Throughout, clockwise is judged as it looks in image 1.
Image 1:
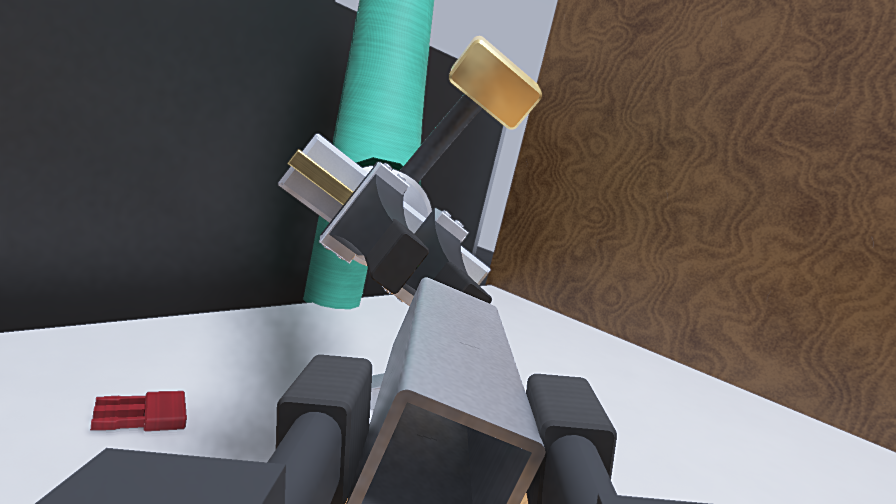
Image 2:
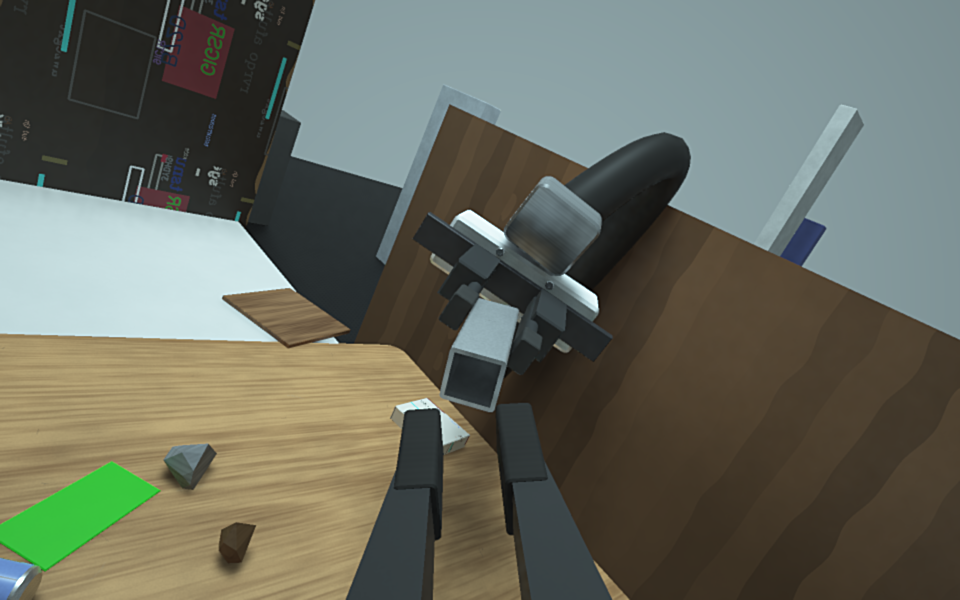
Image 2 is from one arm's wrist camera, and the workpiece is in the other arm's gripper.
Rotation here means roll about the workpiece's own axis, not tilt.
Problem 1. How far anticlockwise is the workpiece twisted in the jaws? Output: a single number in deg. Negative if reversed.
-19
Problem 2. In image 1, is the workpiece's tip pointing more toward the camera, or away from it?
Away
